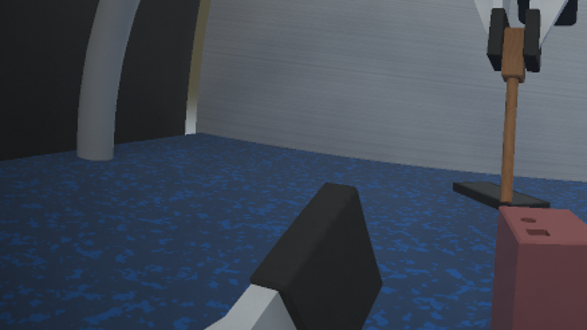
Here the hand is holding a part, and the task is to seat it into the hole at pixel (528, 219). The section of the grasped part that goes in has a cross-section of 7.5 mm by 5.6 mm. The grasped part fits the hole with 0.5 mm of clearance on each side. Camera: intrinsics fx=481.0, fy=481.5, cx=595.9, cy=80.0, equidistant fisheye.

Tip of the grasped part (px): (505,202)
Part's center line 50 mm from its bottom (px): (511,98)
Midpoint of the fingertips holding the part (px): (514,63)
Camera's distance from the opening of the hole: 20.4 cm
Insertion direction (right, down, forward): [-0.11, 0.99, -0.06]
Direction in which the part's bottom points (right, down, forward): [-0.01, 0.95, -0.32]
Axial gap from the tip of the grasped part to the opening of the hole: 1.5 mm
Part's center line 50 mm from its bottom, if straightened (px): (516,94)
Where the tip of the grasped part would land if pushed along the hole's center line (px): (505,205)
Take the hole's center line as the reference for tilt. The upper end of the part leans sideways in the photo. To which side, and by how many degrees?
Left, 3°
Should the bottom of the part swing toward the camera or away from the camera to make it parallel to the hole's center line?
Away
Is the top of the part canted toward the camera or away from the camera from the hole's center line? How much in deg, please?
Away, 16°
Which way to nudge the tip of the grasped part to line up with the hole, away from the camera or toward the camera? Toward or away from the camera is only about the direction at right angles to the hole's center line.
Toward
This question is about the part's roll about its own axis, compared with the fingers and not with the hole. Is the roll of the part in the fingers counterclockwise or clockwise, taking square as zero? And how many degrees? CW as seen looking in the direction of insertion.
Can't tell exactly from this view: probably between 5° clockwise and 34° counterclockwise. I'd look again from closer, or from another side.
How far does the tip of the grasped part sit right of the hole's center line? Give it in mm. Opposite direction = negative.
-10.5
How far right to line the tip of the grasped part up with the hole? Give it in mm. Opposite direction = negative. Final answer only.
10.5
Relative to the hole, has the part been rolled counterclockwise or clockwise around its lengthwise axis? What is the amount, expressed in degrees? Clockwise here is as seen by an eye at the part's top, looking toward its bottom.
Unclear from this view: probably between 47° clockwise and 8° clockwise. I'd look again from closer, or from another side.
